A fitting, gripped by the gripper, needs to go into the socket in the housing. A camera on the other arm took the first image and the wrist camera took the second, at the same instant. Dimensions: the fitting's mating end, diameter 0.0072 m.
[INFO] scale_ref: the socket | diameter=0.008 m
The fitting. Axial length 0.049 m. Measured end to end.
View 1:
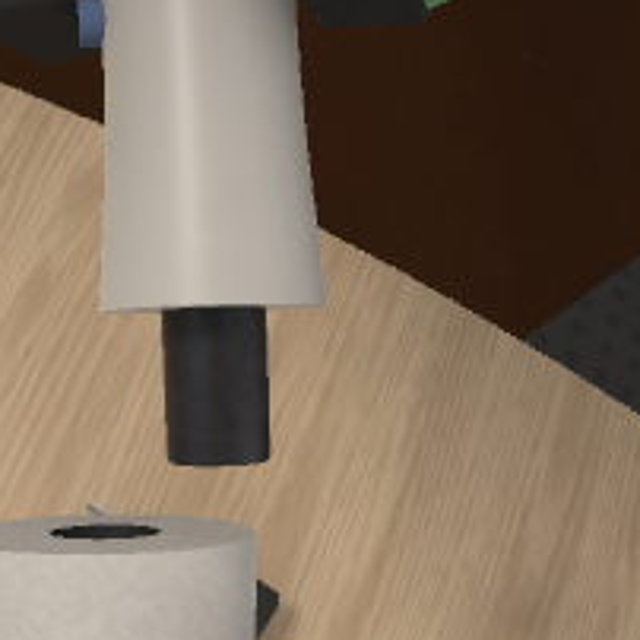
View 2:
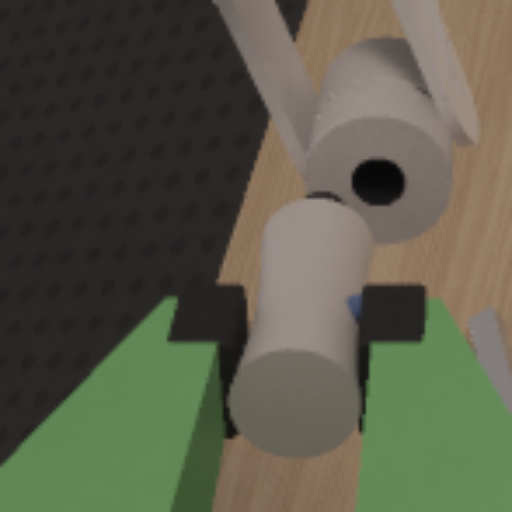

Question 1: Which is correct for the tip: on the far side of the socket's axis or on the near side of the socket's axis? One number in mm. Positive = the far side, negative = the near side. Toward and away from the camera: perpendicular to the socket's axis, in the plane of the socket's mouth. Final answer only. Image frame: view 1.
-0.5
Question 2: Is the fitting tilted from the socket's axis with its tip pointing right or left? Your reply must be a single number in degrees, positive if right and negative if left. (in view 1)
1.7
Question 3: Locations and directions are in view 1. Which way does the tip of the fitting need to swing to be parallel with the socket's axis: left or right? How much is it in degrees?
left, 1.7°
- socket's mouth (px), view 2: (378, 182)
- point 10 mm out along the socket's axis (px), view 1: (102, 390)
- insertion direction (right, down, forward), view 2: [0.02, -0.54, 0.84]
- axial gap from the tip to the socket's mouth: 5.0 mm
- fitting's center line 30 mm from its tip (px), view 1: (200, 39)
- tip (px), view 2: (323, 212)
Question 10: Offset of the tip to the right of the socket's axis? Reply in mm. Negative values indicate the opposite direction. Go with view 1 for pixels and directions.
8.0
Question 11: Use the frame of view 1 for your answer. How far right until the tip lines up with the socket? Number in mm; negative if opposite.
-8.0
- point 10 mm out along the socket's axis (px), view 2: (374, 217)
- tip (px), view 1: (218, 461)
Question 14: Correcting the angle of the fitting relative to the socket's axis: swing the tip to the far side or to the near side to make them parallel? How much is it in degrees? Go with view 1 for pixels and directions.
near side, 2.2°
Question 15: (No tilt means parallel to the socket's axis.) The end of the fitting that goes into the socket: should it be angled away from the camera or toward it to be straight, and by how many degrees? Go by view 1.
Toward the camera, 2.2°
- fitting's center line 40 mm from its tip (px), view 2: (300, 363)
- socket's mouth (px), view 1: (105, 531)
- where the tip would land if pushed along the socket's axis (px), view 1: (218, 531)
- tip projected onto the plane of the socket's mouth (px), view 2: (326, 195)
